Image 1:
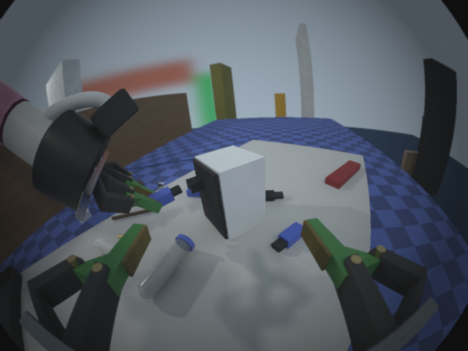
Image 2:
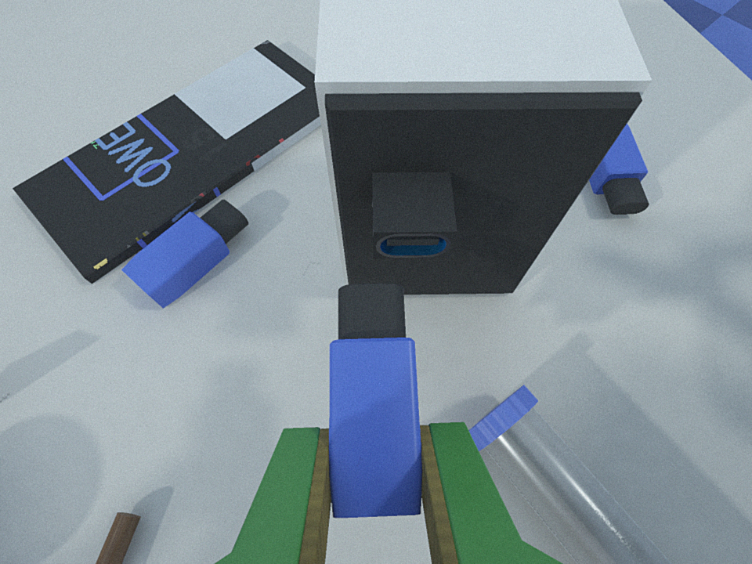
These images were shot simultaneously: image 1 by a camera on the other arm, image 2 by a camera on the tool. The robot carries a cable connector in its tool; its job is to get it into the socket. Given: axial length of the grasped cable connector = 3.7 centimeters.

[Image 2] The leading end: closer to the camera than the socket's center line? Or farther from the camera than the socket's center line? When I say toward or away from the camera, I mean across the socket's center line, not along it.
Farther

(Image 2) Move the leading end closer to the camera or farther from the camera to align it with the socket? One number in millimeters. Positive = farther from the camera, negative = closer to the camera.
-2.5

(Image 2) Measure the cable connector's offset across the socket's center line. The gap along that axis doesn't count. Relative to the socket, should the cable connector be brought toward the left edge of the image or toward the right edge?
It should be brought toward the right edge.

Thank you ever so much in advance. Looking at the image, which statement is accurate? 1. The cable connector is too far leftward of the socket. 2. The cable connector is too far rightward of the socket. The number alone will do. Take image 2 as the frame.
1

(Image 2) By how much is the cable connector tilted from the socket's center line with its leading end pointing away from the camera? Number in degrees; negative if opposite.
-8

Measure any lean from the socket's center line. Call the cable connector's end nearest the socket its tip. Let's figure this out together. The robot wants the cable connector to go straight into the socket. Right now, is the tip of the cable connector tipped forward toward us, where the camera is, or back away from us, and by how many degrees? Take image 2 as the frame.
Forward toward us, 8 degrees.
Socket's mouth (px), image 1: (188, 186)
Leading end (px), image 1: (180, 188)
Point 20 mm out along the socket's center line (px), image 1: (170, 193)
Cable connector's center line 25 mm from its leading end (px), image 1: (159, 199)
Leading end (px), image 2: (370, 288)
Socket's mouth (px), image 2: (413, 246)
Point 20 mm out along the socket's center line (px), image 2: (419, 347)
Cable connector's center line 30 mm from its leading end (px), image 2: (375, 461)
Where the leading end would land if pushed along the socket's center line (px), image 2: (370, 254)
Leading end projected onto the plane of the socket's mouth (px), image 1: (187, 185)

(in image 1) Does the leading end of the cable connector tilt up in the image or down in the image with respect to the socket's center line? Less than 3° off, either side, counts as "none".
Up

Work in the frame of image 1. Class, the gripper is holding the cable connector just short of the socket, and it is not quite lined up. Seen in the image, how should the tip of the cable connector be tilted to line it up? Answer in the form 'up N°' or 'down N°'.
down 7°
